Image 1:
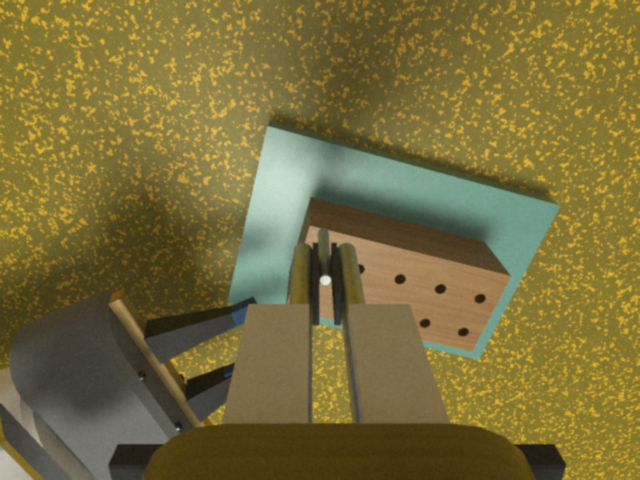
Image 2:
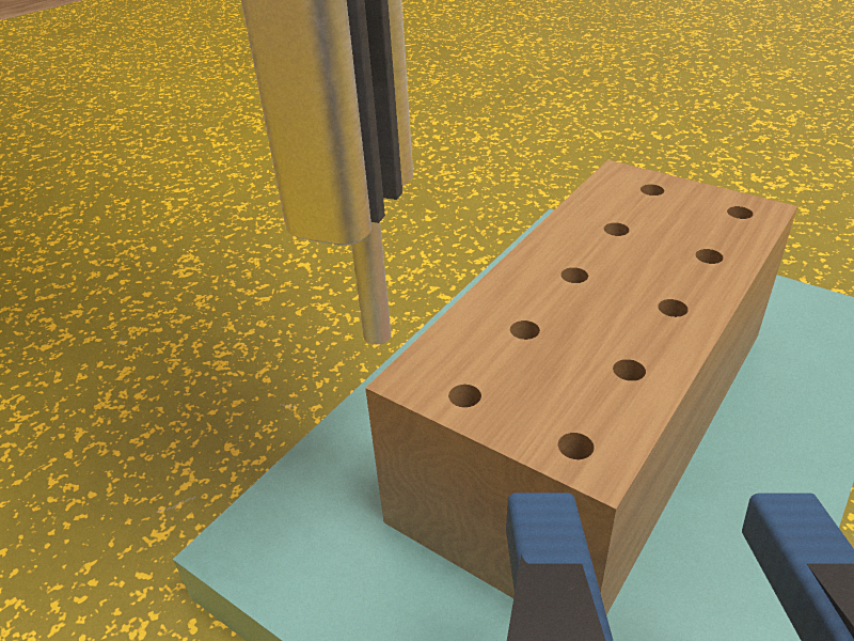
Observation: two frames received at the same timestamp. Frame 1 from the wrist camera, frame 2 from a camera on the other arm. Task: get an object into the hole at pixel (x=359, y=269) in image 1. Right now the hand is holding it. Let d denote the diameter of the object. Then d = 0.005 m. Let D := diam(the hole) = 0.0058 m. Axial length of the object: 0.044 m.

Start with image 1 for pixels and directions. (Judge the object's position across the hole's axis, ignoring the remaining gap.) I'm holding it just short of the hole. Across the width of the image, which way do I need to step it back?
To the right.
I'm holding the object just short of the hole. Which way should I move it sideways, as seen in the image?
Right.
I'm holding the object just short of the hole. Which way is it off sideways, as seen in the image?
Left.
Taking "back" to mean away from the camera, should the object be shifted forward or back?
back
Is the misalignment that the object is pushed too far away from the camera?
No
